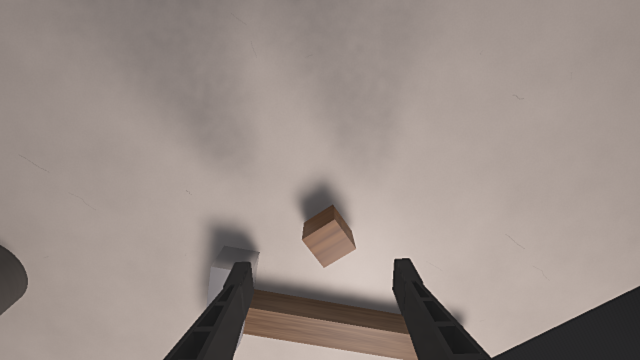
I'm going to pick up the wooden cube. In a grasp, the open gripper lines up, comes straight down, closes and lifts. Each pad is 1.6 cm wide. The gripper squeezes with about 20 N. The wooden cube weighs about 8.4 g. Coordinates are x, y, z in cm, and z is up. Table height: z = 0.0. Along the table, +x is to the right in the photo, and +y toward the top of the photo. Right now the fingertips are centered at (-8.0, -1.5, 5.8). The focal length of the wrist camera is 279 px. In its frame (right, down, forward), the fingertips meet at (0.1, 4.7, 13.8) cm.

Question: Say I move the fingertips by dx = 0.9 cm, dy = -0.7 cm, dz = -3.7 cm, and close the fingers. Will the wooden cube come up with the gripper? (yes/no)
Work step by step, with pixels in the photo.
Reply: Open fingertips: (281, 250) and (391, 247)
Their height above the table: 2.1 cm
Way in: clear.
The fingers overlap it by 0.3 cm from their tips.
Width at the pads: 3.1 cm
Once gripped, the pads press on it about 5° from head-on.
Weight: about 8.4 g
Center of mass: (328, 235), 0.4 cm horizontally from the middle of where it's gripped
The pads can hold that.
Answer: yes

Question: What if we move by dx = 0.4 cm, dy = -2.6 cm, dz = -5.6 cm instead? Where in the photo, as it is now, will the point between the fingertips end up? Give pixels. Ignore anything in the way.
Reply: (327, 259)

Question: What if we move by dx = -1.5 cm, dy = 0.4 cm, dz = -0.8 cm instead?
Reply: (292, 260)

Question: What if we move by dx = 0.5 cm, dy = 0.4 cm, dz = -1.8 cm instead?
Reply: (331, 249)

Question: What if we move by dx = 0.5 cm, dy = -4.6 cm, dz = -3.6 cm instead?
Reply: (329, 302)
